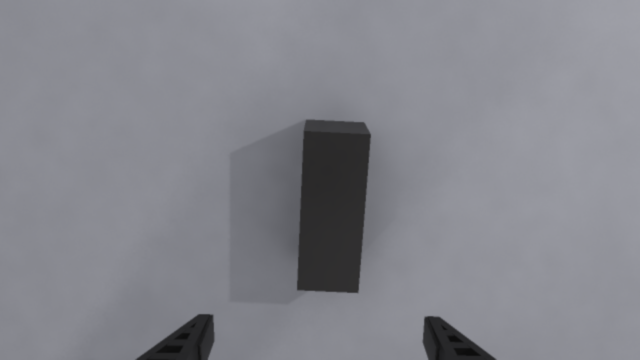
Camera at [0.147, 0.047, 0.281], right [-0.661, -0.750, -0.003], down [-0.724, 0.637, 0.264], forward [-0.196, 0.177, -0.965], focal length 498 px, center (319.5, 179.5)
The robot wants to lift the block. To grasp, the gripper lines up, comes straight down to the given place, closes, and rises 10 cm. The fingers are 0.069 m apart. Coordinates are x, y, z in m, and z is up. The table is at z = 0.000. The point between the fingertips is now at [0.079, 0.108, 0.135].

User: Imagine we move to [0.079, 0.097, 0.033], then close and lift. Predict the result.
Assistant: It's held firmly, and lifts cleanly.
